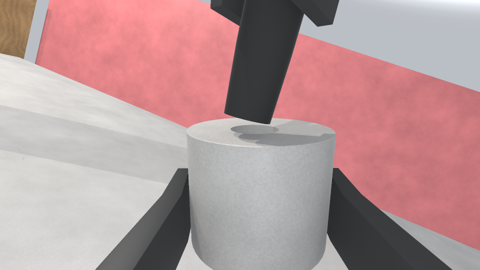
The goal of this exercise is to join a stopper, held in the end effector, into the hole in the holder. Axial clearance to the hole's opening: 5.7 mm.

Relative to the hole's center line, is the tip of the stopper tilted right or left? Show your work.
Tip at (247, 118)
30 mm back along its center line: (270, 23)
If it were straight, that would be at (247, 18)
The difference has a component of 22.7 px right
At about 3.31 px/mm, that's 22.7 / 3.31 = 6.9 mm
Its tail end leans asin(6.9 / 30) = 13° that way, so its tip points left
Answer: left
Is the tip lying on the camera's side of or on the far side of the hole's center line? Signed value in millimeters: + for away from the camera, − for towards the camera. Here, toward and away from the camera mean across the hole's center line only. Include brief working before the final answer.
Tip at (247, 118), hole at (254, 129)
Gap along the axis ≈ 5.7 mm
Pushed straight in, it lands at (246, 135)
Its miss has a component of 6.4 px towards the camera
Scale that way ≈ 0.57 px/mm
Offset = 6.4 / 0.57 = 11.2 mm
Answer: -11.2
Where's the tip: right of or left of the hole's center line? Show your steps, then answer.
Tip at (247, 118), hole at (254, 129)
Gap along the axis ≈ 5.7 mm
Pushed straight in, it lands at (246, 135)
Its miss has a component of 7.6 px left
Scale that way ≈ 2.83 px/mm
Offset = 7.6 / 2.83 = 2.7 mm
Answer: left
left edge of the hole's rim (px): (230, 128)
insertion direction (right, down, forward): [0.00, 0.98, 0.22]
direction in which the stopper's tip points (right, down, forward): [-0.23, 0.96, 0.15]
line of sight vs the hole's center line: 79°
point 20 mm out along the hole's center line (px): (255, 74)
